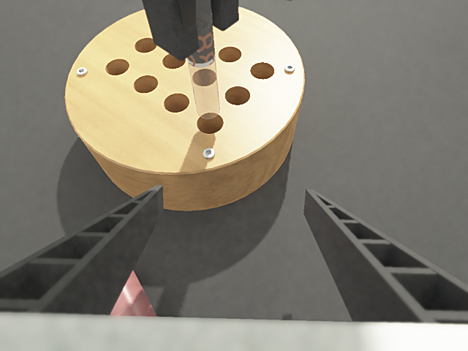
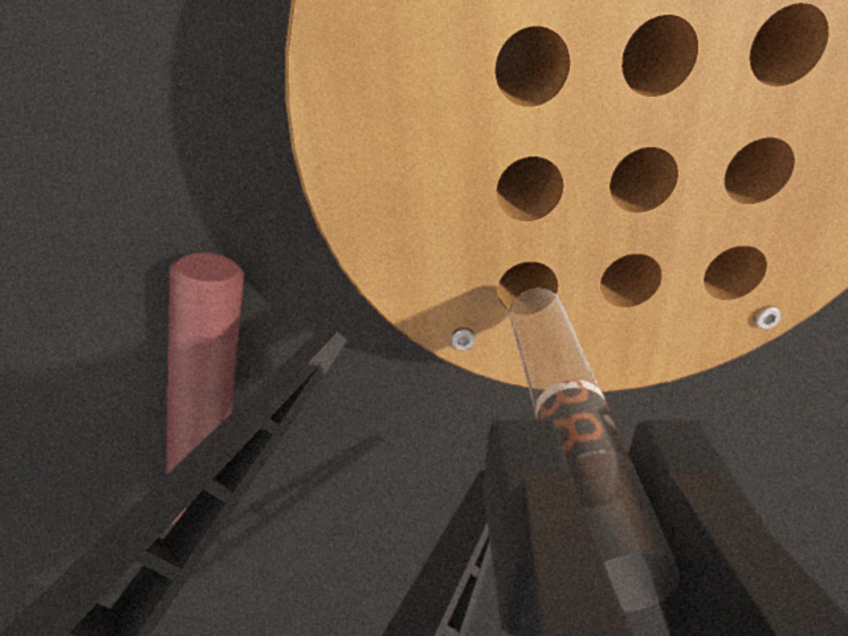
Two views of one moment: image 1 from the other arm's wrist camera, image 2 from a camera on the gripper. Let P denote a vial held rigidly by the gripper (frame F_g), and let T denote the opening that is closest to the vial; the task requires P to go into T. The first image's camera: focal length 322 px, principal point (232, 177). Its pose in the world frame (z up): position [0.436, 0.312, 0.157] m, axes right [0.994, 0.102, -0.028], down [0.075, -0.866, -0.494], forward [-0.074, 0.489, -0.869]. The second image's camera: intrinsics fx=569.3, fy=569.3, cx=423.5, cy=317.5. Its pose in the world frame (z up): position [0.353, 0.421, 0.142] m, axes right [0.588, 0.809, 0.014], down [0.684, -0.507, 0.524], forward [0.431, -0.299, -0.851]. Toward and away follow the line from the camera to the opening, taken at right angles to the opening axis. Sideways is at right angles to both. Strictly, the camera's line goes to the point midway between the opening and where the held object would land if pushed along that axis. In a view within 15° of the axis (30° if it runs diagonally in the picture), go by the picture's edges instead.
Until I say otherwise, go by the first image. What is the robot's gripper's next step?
It's lined up and straight, so slide it straight in.
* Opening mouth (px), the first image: (210, 122)
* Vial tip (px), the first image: (208, 110)
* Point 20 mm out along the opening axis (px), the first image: (205, 91)
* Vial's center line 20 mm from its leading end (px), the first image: (203, 76)
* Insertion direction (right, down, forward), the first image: [0.03, 0.49, 0.87]
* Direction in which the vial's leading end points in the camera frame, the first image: [0.03, 0.49, 0.87]
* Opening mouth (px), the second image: (527, 288)
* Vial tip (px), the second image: (535, 309)
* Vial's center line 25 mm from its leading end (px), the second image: (563, 390)
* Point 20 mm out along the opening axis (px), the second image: (546, 343)
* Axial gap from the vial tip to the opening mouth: 8.3 mm
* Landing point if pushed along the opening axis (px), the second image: (527, 288)
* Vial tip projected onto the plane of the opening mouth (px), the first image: (210, 122)
